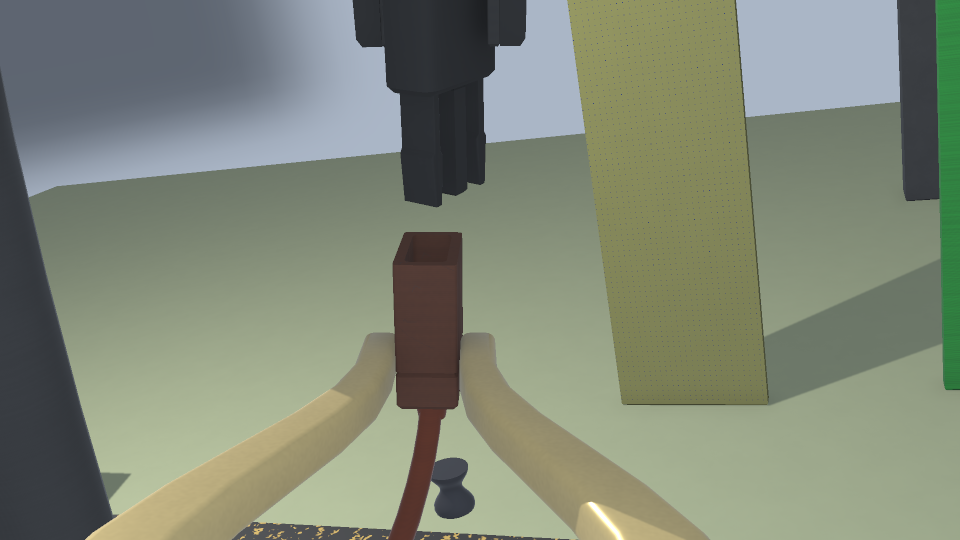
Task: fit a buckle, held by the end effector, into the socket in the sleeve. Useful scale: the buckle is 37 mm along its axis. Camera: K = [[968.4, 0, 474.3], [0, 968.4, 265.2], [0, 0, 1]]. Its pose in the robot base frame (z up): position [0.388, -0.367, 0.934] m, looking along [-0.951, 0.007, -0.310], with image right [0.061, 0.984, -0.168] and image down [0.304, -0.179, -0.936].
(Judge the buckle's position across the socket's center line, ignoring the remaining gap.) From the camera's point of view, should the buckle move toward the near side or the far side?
Toward the far side.
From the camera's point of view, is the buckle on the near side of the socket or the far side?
The near side.
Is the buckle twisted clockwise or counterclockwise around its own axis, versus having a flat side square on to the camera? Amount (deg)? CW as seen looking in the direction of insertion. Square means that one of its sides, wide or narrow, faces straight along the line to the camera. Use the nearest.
Clockwise, 35°
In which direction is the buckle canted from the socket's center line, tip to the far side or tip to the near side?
Far side
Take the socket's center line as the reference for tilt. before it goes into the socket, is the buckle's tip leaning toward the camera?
no
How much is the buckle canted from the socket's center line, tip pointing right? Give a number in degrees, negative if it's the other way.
1
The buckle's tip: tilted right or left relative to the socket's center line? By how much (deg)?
Right, 1°
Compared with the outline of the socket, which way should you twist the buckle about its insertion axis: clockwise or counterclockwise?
Twist it counterclockwise.
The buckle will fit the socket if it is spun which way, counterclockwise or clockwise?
counterclockwise
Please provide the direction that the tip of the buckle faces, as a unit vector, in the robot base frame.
[-0.10, -0.15, -0.98]
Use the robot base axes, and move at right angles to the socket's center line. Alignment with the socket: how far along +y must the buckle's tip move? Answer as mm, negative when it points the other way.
-3.0
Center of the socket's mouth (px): [429, 247]
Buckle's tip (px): [445, 191]
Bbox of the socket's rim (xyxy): [403, 234, 452, 262]
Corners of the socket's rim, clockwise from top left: [413, 234], [452, 234], [446, 262], [403, 261]
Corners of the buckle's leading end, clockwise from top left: [403, 200], [453, 176], [485, 182], [437, 207]
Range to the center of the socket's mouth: 17.5 cm
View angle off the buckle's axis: 71°
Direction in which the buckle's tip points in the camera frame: [0.02, 0.92, 0.40]
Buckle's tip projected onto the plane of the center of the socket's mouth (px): [446, 252]
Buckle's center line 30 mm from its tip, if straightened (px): [443, 12]
